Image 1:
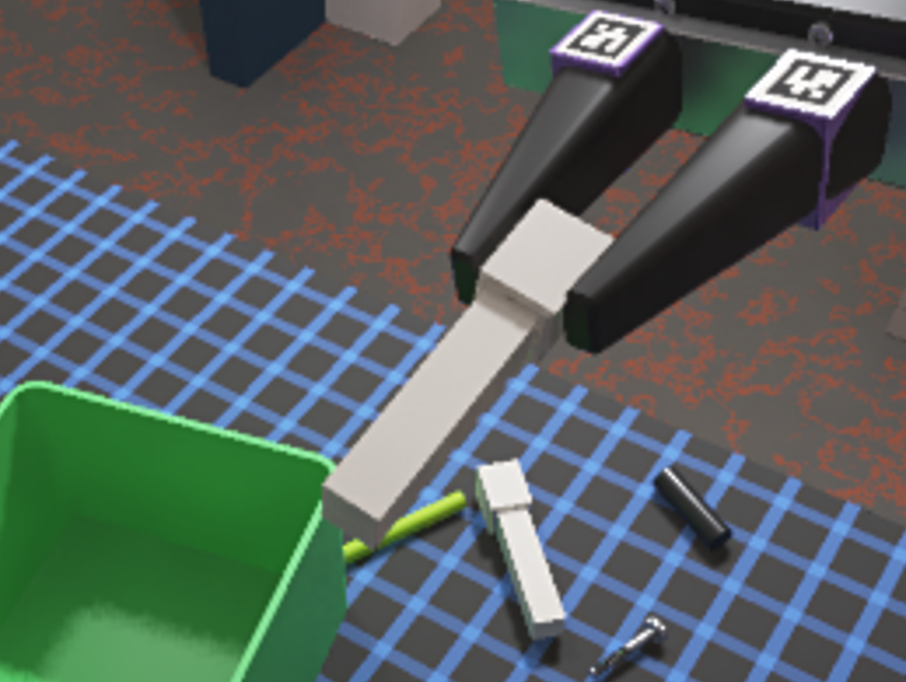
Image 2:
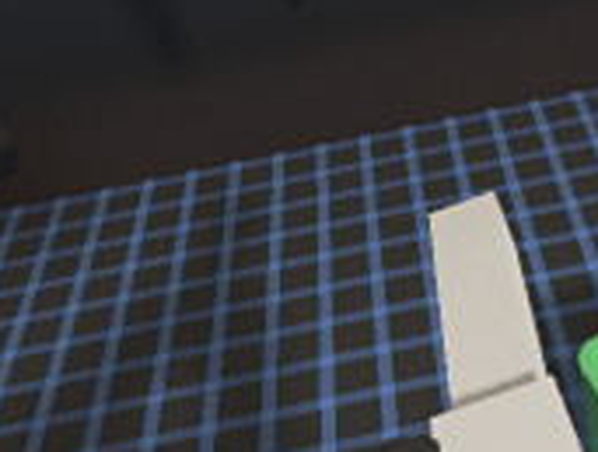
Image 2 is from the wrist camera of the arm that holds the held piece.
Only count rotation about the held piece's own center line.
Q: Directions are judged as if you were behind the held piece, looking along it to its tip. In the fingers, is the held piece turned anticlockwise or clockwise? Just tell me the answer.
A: anticlockwise
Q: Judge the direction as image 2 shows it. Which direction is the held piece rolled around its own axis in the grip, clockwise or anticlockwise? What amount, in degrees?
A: anticlockwise, 20 deg
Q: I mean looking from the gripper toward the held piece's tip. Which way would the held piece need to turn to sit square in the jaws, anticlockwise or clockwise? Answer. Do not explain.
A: clockwise
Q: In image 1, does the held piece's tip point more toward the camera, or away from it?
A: toward
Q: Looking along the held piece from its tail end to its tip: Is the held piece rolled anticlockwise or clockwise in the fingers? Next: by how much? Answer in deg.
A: anticlockwise, 20 deg
